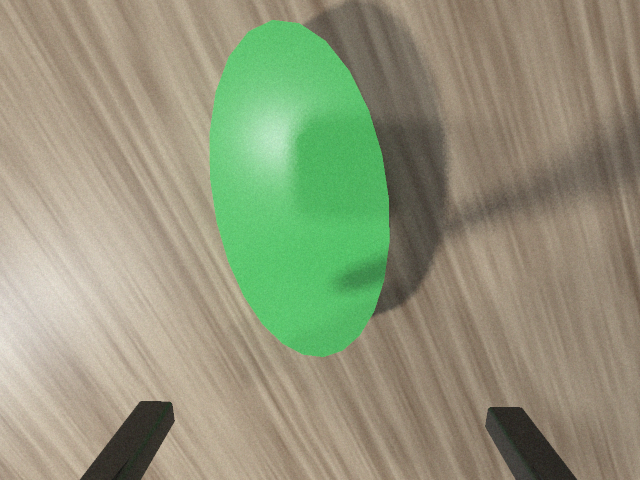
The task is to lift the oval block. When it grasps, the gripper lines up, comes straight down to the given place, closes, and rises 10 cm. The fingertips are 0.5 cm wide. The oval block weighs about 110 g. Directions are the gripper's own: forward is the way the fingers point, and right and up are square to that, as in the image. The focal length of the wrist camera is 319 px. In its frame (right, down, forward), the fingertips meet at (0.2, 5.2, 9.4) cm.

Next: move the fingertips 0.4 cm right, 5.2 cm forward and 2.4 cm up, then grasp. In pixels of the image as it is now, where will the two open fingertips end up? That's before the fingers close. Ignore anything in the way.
(232, 274) and (444, 275)

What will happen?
It's held firmly, and lifts cleanly.

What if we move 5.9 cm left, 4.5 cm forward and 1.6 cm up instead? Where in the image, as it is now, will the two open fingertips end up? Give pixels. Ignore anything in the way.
(83, 296) and (297, 298)
